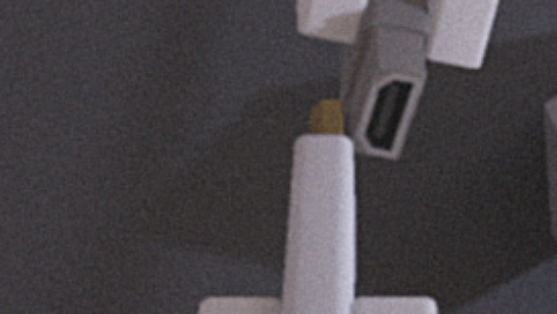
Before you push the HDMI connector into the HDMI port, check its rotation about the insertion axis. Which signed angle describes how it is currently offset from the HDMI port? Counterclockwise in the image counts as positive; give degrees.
+15°
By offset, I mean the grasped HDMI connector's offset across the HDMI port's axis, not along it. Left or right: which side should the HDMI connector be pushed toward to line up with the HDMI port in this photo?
right
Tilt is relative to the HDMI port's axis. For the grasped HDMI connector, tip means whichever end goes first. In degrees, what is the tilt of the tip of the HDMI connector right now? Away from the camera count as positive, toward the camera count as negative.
-3°
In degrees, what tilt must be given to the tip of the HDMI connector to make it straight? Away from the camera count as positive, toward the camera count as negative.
+3°
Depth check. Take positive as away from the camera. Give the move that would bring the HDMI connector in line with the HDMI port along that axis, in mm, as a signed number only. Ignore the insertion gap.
+4.1
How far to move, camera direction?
4.1 mm away from the camera.
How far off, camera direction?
4.1 mm too close to the camera.
